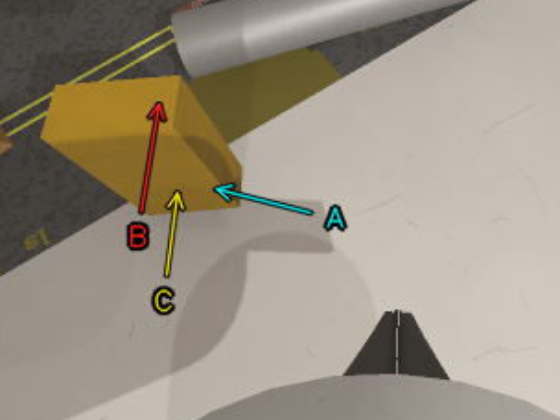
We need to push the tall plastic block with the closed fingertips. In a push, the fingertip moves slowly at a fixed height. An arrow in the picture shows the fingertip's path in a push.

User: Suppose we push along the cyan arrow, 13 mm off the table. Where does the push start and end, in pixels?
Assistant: From (310, 212) to (216, 189)

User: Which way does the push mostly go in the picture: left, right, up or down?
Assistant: left

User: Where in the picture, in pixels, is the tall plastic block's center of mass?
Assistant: (161, 155)

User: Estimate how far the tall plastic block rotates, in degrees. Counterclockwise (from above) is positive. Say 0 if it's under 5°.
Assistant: 0
